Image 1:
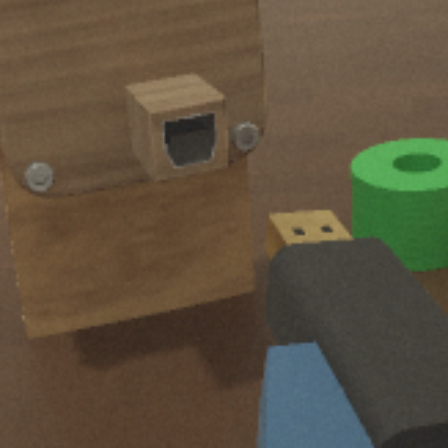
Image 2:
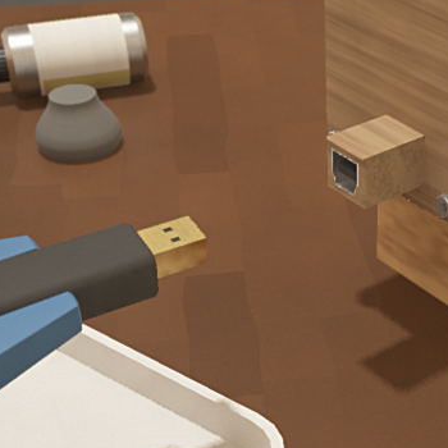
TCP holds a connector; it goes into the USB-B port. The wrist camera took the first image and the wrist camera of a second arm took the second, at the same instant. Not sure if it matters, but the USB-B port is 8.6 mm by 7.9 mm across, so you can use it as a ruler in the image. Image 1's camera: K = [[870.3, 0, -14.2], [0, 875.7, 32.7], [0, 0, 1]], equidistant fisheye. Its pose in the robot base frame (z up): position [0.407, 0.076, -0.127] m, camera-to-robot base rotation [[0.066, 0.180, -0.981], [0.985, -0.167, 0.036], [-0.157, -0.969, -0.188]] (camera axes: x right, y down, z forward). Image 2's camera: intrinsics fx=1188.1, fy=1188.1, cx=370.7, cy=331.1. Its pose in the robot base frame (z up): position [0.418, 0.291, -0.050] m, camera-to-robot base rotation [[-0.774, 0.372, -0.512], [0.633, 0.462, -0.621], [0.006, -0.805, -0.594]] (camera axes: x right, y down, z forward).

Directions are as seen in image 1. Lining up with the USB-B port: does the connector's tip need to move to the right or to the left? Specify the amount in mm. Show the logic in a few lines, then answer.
Tip at (296, 238), USB-B port at (190, 140)
Gap along the axis ≈ 39.0 mm
Pushed straight in, it lands at (203, 144)
Its miss has a component of 12.8 px to the right
Scale that way ≈ 5.79 px/mm
Offset = 12.8 / 5.79 = 2.2 mm
So: left, 2.2 mm

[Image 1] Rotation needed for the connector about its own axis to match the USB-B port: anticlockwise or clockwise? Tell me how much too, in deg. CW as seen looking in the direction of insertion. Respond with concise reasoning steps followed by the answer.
Across its tip, its midline runs from (265, 240) to (326, 236)
Matched to the USB-B port, that would run from (265, 244) to (326, 232)
So it's rolled about 7° clockwise
So: anticlockwise, 7°

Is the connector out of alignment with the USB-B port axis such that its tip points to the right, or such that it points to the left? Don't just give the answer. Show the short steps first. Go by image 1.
Tip at (296, 238)
30 mm back along its center line: (382, 370)
If it were straight, that would be at (413, 360)
The difference has a component of 29.6 px to the left
At about 9.06 px/mm, that's 29.6 / 9.06 = 3.3 mm
Its tail end leans asin(3.3 / 30) = 6° that way, so its tip points to the right
So: right

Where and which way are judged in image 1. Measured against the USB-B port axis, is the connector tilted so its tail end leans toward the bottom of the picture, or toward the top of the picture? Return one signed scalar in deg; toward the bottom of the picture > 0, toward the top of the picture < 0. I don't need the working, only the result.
1

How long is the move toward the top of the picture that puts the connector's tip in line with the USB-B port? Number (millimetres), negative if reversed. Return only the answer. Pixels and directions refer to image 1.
0.7

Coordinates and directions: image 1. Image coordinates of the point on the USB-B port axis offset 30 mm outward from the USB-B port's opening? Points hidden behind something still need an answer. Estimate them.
(255, 208)

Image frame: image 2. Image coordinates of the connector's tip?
(198, 240)

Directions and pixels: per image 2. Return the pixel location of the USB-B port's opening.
(344, 173)

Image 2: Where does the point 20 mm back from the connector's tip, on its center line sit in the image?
(104, 270)

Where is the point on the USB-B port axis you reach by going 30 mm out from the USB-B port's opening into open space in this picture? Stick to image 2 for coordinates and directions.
(229, 217)

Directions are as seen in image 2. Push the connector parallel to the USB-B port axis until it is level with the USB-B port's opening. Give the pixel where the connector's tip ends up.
(350, 181)

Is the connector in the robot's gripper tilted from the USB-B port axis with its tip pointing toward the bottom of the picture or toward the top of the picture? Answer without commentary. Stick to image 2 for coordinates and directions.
down

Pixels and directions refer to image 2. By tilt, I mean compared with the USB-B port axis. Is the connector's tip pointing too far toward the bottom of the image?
Yes
